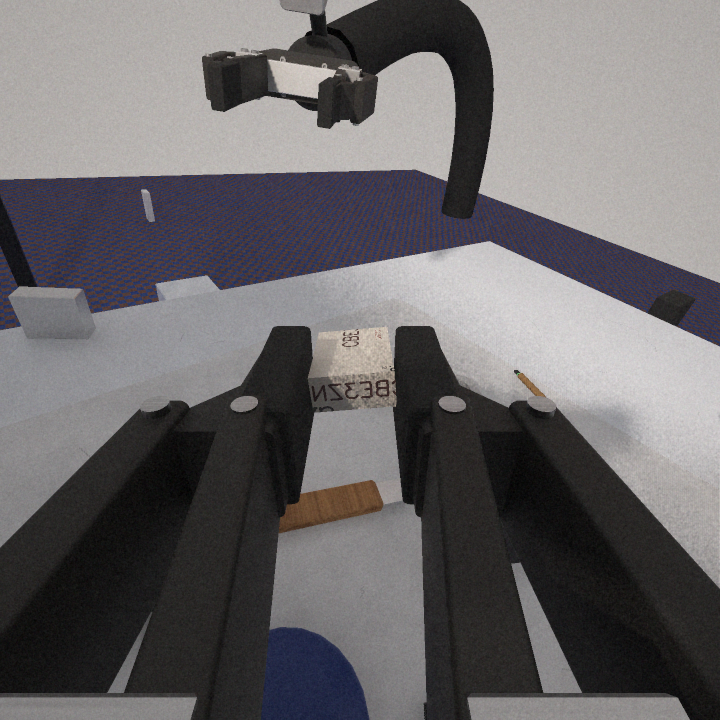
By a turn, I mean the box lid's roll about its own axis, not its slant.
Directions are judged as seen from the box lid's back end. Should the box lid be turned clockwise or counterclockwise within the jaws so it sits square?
clockwise
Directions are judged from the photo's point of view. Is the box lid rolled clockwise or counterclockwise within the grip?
counterclockwise
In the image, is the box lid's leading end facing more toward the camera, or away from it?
away
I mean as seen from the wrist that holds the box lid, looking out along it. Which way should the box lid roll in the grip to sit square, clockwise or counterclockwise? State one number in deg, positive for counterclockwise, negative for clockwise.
-5.1
